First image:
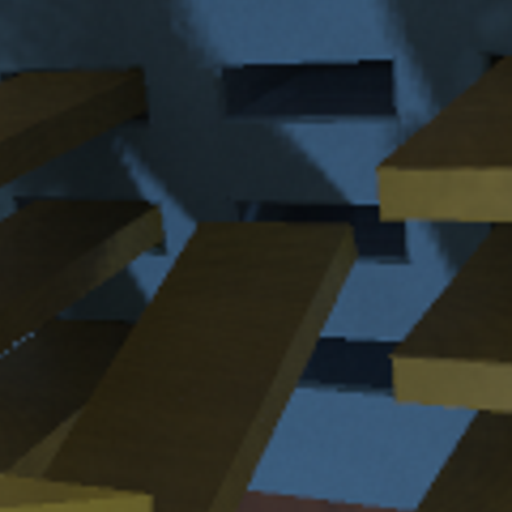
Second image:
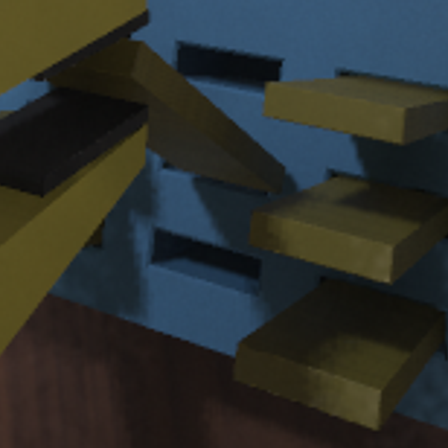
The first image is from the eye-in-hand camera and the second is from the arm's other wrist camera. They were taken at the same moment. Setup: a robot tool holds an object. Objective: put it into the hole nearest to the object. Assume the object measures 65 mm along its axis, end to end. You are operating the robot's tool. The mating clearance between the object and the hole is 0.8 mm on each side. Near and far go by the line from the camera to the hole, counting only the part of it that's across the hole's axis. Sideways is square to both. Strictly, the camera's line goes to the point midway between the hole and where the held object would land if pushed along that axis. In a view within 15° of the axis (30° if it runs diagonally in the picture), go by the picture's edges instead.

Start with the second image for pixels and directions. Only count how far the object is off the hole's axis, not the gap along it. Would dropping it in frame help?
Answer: No
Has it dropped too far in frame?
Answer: Yes
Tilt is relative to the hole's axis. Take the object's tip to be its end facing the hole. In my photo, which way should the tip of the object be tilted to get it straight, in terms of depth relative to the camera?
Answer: Toward the camera
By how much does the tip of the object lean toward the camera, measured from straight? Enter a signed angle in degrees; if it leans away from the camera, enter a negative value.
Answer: -8°
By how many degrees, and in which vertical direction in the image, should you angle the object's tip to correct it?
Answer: 17° up
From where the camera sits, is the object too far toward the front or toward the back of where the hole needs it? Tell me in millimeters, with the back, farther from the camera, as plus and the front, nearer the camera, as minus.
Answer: -4 mm
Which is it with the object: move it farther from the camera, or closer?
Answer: Move it farther from the camera, 4 mm.
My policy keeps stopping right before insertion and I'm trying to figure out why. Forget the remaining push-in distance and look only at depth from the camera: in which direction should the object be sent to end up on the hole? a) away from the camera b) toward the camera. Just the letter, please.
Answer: a
